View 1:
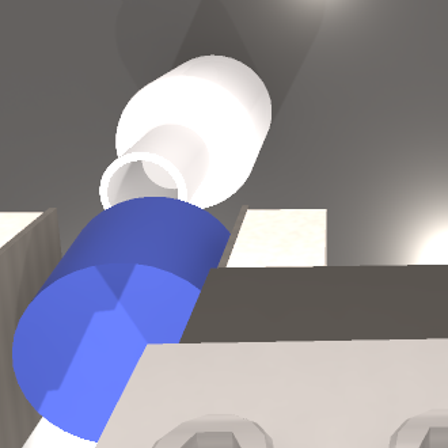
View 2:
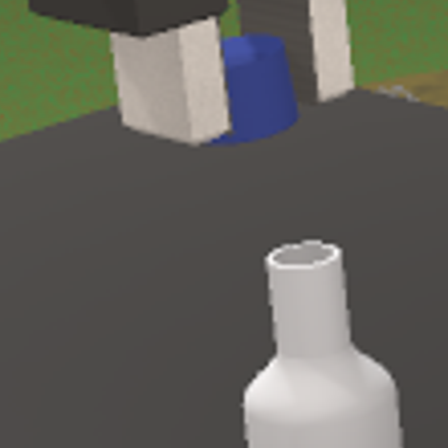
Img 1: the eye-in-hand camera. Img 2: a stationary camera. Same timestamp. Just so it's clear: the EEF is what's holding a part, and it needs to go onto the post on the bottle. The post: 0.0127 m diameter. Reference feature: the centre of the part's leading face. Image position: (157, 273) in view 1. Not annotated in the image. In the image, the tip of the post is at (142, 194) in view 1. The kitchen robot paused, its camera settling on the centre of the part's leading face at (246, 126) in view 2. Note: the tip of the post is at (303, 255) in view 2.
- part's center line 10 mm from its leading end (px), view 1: (133, 335)
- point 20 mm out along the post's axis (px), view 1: (87, 257)
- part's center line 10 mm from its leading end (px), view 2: (233, 69)
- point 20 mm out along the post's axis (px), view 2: (290, 144)
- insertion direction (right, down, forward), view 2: [0.04, 0.93, 0.37]
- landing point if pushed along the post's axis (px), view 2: (264, 273)
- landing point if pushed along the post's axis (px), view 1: (209, 186)

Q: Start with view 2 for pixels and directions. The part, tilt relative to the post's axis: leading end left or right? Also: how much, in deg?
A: right, 5°

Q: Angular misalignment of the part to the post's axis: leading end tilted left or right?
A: right

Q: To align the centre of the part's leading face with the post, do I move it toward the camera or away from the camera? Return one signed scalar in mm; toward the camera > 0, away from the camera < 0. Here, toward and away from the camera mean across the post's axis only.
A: -7.0

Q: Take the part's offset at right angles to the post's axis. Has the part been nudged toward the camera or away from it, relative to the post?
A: Toward it

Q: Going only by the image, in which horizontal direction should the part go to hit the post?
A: Rightward

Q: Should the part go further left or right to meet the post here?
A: right

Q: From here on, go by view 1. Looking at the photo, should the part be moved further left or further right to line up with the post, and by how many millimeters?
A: Further left, 9.8 mm

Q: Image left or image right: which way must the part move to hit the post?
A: Image left
